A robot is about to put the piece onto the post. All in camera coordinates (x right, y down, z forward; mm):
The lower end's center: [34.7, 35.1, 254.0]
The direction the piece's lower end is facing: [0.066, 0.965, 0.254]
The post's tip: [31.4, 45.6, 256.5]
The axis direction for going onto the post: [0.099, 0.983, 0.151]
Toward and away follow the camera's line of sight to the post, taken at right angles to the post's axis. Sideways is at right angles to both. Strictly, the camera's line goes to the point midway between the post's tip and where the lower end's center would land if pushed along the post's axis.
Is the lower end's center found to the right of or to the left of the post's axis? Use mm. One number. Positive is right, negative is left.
4.4
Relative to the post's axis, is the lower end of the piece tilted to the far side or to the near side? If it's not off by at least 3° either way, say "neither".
far side
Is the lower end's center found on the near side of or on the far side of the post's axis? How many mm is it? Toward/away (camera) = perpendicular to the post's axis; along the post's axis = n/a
0.4 mm to the near side
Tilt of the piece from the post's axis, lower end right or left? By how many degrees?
2° left
